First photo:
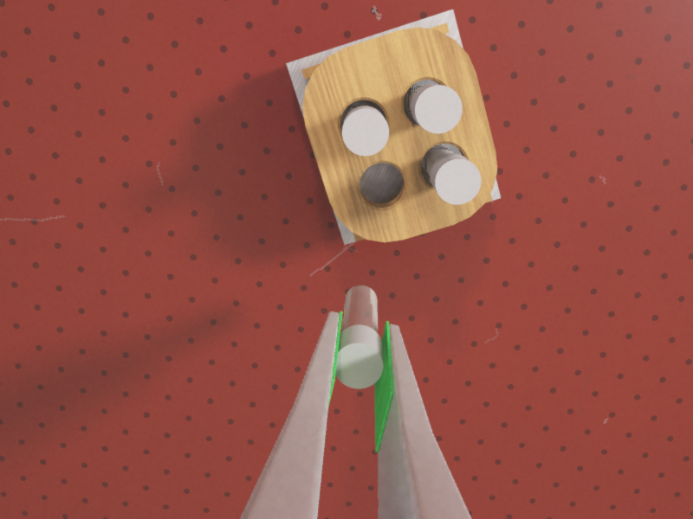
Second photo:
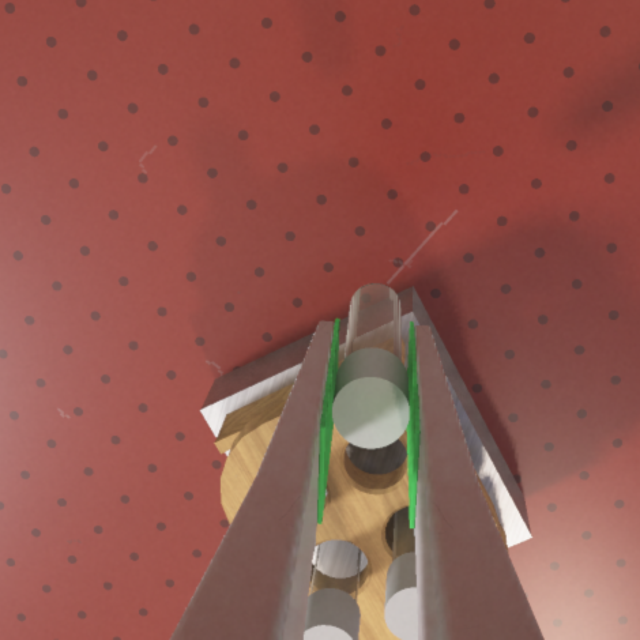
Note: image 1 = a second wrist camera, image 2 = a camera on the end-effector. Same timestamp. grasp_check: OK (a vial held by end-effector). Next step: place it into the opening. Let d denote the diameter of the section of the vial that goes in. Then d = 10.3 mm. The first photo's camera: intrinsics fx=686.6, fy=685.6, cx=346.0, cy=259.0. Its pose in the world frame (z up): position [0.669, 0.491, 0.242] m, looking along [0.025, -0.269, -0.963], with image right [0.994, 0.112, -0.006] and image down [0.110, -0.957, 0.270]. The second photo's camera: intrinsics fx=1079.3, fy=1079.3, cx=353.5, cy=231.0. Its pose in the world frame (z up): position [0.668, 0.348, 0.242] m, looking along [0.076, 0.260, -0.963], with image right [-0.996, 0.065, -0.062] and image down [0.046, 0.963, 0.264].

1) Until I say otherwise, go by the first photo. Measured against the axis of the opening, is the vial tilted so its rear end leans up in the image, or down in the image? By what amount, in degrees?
0°
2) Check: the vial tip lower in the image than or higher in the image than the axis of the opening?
Lower
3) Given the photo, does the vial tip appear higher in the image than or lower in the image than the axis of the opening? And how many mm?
Lower, 36 mm
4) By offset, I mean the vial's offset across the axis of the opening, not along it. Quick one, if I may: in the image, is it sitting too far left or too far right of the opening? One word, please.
left
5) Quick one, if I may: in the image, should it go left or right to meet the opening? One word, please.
right
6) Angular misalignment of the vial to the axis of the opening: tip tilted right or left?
Right
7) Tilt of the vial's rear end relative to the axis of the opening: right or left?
Left
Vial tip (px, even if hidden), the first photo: (361,299)
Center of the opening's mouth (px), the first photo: (382,185)
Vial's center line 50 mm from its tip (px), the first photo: (358,363)
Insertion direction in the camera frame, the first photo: [0.01, -0.27, 0.96]
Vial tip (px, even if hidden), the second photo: (375,305)
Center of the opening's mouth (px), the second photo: (375,462)
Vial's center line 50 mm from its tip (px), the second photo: (371,409)
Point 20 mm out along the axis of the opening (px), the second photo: (371,509)
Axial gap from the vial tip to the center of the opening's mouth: 3 mm
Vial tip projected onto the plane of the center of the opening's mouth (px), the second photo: (376,300)
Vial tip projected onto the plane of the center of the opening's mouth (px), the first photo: (360,296)
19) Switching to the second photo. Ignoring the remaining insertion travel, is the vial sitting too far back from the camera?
No.
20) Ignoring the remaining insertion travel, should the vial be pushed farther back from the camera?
Yes.
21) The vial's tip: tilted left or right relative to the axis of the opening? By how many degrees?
Left, 2°
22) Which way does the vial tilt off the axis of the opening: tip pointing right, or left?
Left
